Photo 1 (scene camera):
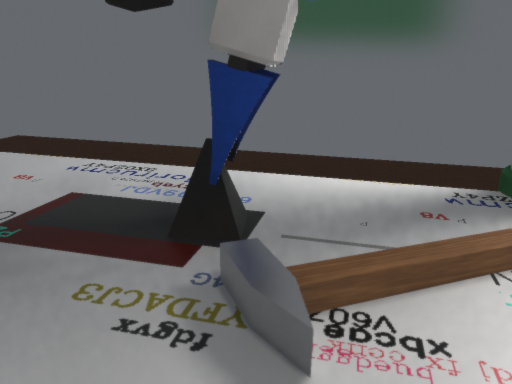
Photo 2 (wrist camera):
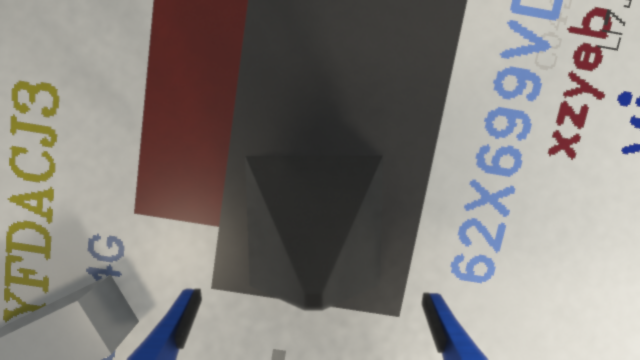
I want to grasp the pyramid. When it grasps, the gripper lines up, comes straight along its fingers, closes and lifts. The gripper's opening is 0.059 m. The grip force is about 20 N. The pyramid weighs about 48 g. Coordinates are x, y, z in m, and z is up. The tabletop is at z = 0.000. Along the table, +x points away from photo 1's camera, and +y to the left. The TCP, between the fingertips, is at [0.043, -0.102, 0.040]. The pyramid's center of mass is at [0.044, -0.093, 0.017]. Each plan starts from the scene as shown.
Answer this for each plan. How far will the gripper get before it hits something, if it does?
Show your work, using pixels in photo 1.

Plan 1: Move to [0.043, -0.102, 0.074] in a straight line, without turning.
Path of the gripper's tip: [222, 170] to [222, 121]
Height above the table: 0.040 m to 0.074 m
Nothing is in the way.
Answer: All the way

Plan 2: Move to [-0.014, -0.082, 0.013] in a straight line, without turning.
Path of the gripper's tip: [222, 170] to [180, 242]
Height above the table: 0.040 m to 0.013 m
After 0.019 m, a finger hits the pyramid at [223, 177].
Answer: About 0.019 m
